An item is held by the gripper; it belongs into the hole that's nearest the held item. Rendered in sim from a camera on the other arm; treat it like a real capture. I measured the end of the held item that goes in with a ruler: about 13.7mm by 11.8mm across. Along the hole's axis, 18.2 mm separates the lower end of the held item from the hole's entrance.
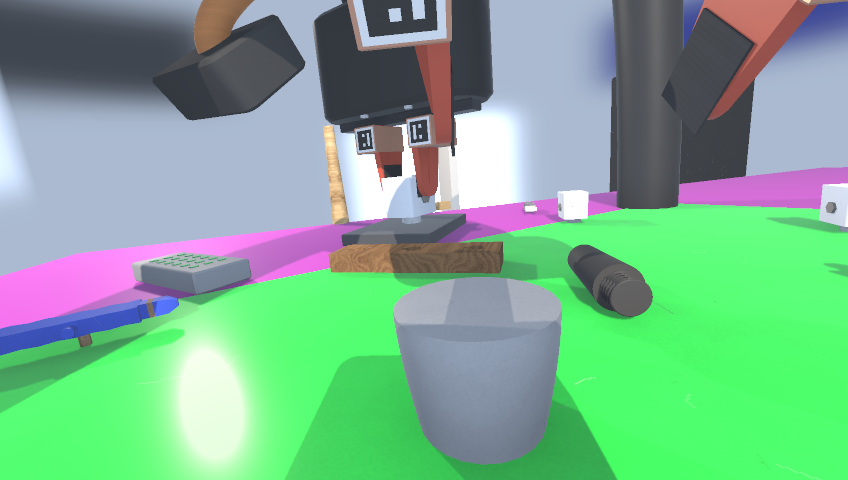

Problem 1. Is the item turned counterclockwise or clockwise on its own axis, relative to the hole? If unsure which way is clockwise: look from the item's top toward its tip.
Clockwise
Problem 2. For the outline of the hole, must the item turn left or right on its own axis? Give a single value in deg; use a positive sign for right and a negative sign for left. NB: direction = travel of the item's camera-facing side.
17
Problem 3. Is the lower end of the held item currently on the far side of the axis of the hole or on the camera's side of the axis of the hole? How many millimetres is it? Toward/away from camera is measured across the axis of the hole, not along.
Can't tell exactly from this view: probably between 13.0 mm to the camera's side and 1.0 mm to the far side. A closer look or another angle would help.
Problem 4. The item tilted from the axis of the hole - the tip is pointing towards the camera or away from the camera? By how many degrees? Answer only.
Towards, 1°
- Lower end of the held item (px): [412, 222]
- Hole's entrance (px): [413, 248]
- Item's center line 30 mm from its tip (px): [408, 177]
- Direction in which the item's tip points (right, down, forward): [0.10, 0.98, 0.18]
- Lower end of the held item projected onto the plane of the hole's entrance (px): [415, 248]
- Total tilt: 1°
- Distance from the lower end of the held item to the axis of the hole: 2.0 mm
